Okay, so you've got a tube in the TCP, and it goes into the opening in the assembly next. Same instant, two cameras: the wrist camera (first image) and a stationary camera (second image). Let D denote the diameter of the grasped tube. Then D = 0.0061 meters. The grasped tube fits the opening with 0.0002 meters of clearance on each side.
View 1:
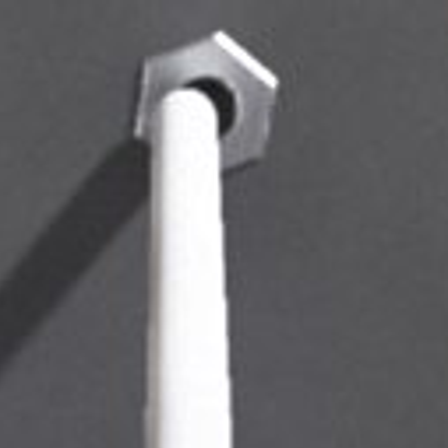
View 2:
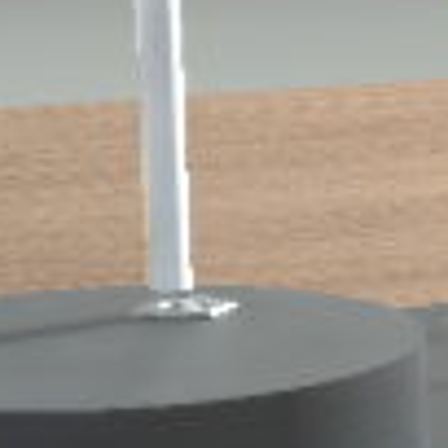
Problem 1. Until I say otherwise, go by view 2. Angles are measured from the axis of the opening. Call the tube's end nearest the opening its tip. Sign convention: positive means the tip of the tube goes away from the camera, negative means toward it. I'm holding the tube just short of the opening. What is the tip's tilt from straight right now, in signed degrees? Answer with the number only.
2.3

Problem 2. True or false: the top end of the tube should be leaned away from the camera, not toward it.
True

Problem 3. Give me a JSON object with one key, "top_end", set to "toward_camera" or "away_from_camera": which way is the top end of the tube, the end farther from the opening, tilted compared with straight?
{"top_end": "toward_camera"}

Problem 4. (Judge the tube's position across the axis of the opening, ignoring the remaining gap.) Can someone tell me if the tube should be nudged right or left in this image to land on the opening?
It should be nudged right.

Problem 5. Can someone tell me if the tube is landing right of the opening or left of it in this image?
It's landing left of it.
